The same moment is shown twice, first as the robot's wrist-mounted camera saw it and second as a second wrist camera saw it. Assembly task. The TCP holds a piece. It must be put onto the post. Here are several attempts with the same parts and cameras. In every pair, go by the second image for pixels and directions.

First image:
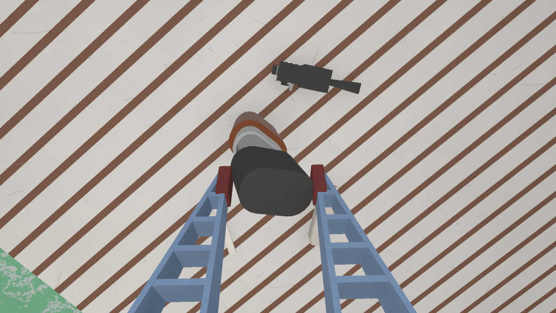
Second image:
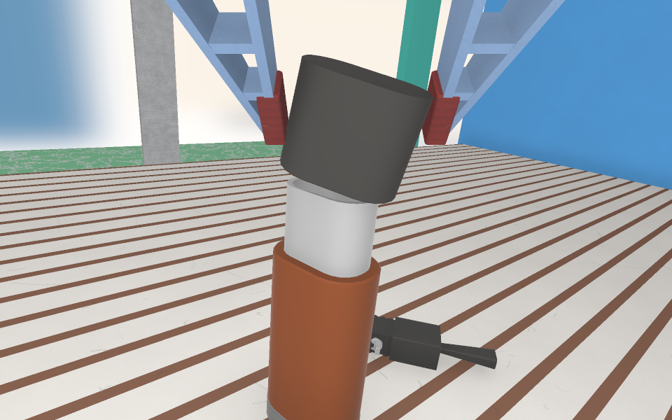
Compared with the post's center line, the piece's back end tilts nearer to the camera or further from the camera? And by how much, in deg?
9° nearer
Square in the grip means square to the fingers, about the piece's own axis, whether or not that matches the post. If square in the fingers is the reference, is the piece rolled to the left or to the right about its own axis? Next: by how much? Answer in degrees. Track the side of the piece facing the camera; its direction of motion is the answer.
16° left
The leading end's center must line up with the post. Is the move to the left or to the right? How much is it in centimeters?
0.2 cm left
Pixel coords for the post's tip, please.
[331, 188]

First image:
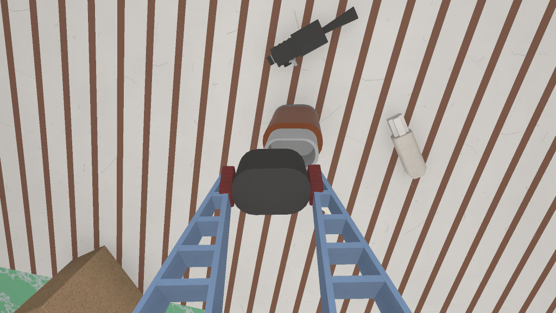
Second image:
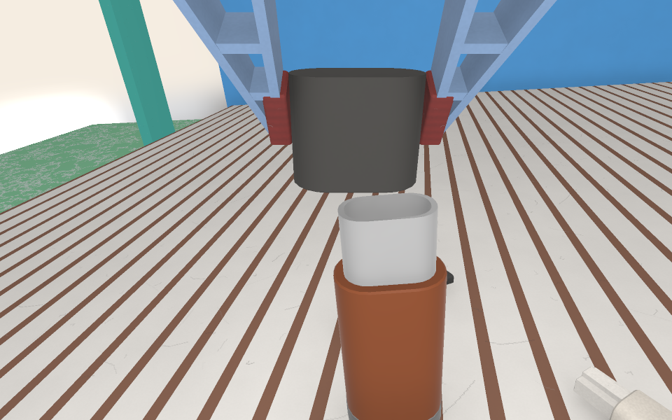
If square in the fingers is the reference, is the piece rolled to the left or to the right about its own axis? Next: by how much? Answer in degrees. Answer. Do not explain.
0°
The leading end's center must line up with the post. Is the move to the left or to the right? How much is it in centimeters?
0.9 cm right
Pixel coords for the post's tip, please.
[386, 206]

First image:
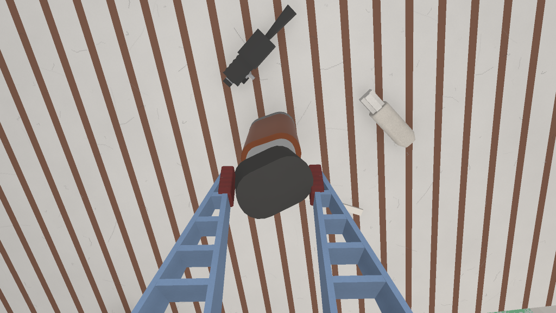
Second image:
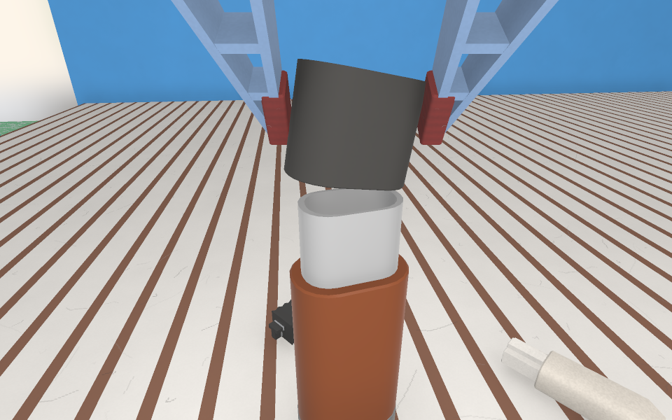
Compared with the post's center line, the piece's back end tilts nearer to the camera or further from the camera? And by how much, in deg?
8° further
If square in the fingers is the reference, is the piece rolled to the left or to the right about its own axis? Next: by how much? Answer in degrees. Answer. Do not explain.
23° right
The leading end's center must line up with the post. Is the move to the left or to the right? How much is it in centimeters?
0.2 cm right
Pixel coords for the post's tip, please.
[350, 199]

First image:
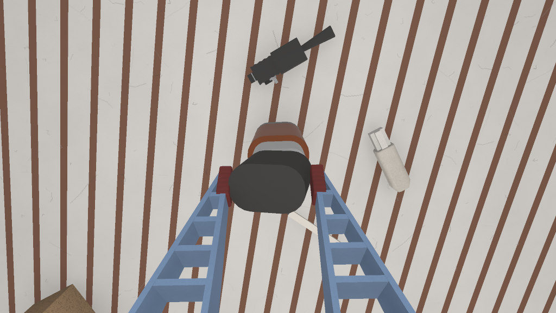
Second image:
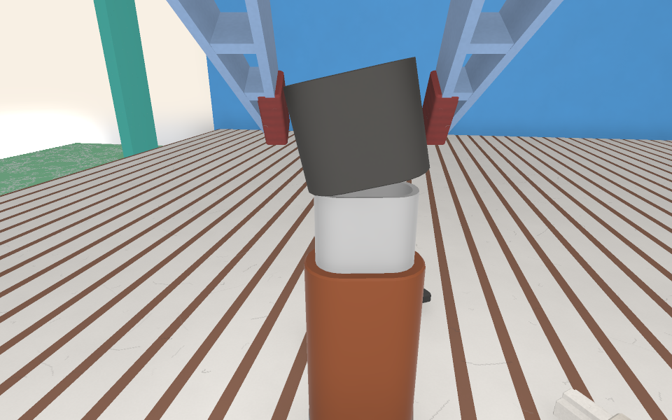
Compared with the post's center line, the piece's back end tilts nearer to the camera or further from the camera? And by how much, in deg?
1° nearer
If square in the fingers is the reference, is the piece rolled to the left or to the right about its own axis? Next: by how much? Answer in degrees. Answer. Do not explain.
0°
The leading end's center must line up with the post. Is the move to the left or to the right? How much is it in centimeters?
0.0 cm
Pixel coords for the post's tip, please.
[366, 188]

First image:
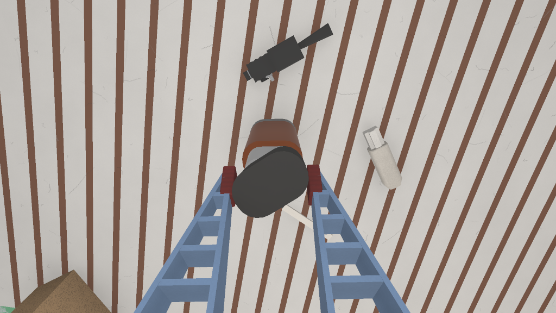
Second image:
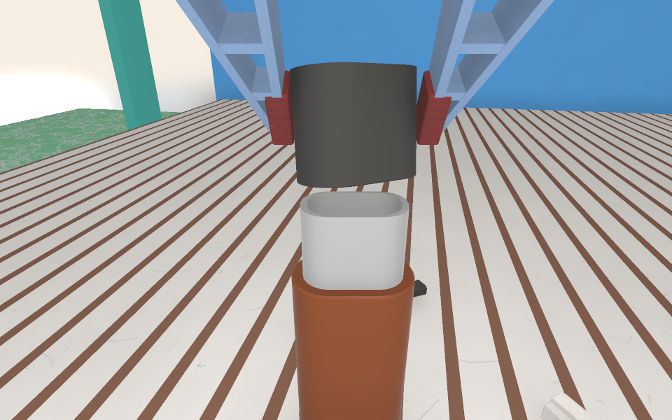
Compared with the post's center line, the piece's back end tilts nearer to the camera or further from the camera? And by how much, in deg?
11° further
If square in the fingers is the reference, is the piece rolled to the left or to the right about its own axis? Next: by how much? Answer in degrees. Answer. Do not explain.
31° right
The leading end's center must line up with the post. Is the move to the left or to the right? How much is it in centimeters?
0.1 cm left
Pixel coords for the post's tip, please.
[354, 203]

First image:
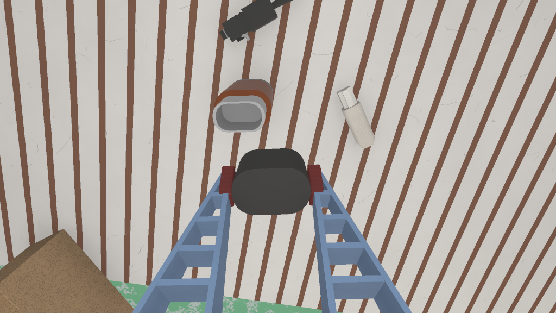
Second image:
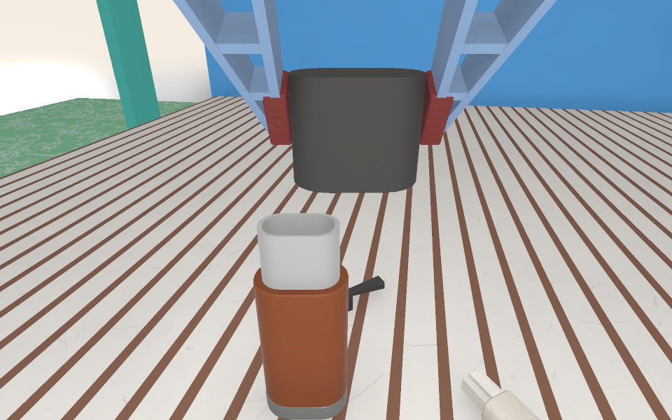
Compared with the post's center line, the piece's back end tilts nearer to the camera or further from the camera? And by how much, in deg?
1° further
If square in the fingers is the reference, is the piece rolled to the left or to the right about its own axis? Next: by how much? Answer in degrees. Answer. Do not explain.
1° right
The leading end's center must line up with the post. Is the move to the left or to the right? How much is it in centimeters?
1.8 cm left
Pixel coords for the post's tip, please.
[298, 224]
